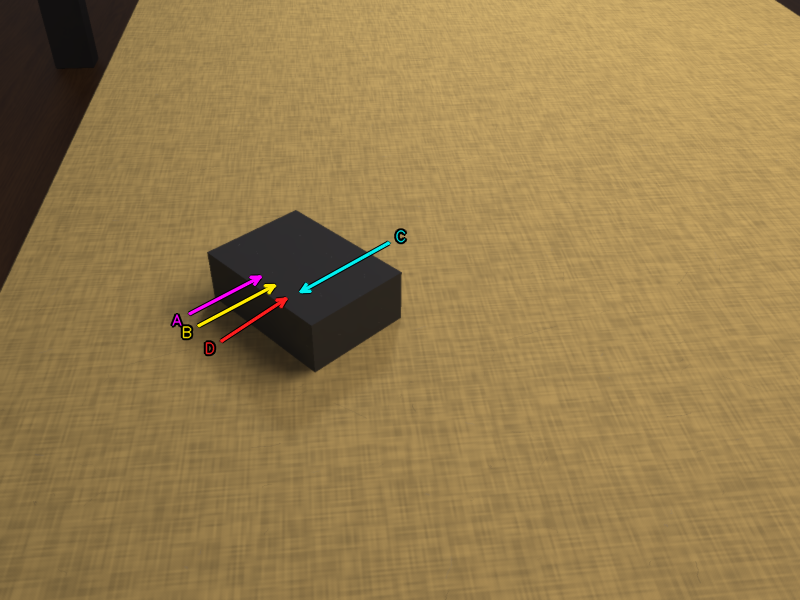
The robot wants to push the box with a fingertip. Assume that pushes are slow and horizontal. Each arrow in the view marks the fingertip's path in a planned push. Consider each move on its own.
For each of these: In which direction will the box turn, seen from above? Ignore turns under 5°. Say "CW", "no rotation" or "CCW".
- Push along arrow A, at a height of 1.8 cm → CW
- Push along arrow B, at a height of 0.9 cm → CW
